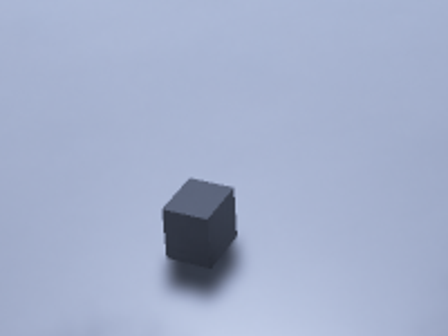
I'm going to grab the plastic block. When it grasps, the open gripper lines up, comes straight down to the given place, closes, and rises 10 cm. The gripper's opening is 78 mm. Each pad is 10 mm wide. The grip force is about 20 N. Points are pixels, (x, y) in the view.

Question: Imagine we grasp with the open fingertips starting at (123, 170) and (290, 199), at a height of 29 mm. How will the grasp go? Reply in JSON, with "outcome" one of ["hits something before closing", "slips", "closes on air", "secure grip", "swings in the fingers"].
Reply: {"outcome": "closes on air"}
